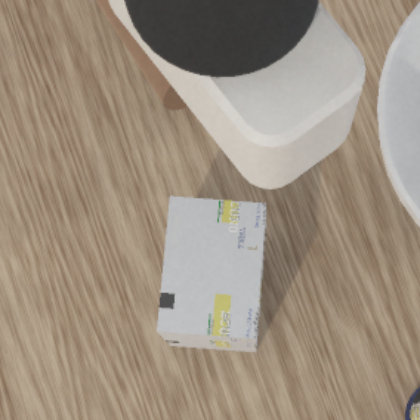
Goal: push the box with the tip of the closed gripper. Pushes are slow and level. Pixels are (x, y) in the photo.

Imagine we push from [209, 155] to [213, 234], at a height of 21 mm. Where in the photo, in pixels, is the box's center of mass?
[215, 278]

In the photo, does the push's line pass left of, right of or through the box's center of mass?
Through it

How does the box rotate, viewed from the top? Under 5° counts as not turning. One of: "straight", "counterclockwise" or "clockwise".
straight
